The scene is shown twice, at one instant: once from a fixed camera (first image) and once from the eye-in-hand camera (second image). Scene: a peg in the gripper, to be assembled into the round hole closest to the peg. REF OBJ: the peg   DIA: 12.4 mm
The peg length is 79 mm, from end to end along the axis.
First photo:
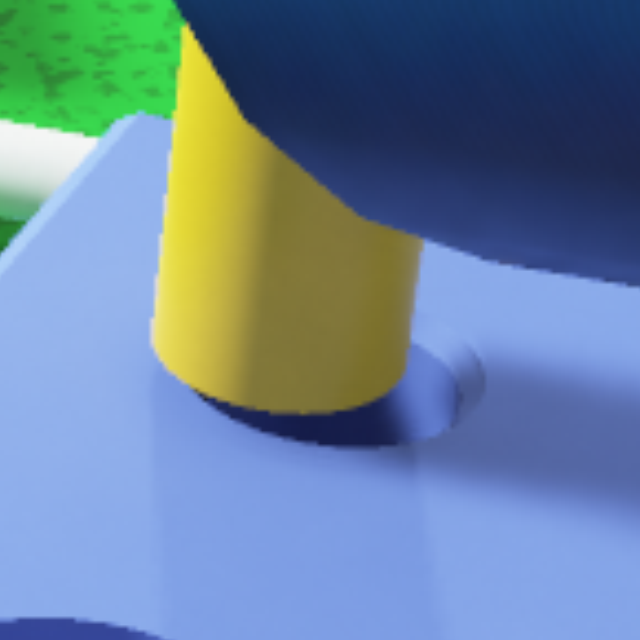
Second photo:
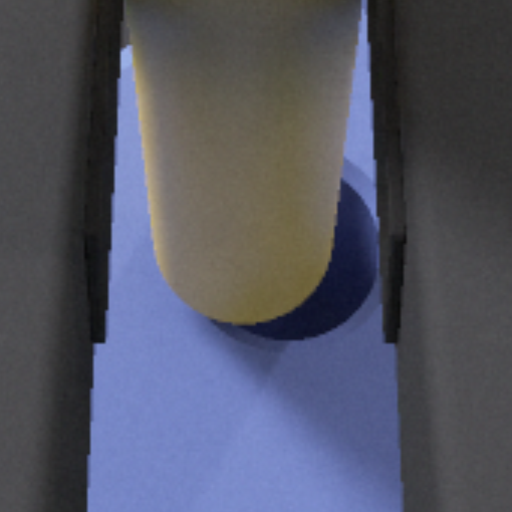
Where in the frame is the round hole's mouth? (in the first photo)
[331, 365]
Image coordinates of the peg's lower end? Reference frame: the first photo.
[279, 346]
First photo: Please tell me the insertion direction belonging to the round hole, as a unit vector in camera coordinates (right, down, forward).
[-0.10, 0.84, 0.54]
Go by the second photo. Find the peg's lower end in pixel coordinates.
[243, 235]
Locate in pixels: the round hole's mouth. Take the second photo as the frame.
[287, 245]
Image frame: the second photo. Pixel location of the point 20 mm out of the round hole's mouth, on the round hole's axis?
[293, 152]
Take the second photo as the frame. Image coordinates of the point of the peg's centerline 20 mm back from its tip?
[243, 141]
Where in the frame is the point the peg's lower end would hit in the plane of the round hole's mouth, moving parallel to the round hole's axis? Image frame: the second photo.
[243, 242]
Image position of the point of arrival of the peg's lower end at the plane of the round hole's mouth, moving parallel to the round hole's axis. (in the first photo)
[276, 377]
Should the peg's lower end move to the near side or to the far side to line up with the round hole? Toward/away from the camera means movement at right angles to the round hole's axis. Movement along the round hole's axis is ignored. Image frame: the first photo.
Far side
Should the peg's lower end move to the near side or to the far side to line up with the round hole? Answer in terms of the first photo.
Far side
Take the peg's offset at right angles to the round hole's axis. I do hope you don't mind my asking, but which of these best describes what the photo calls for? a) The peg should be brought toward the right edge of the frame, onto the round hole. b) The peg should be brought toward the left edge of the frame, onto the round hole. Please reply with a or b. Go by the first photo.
a
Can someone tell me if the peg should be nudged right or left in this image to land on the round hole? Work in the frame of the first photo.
It should be nudged right.
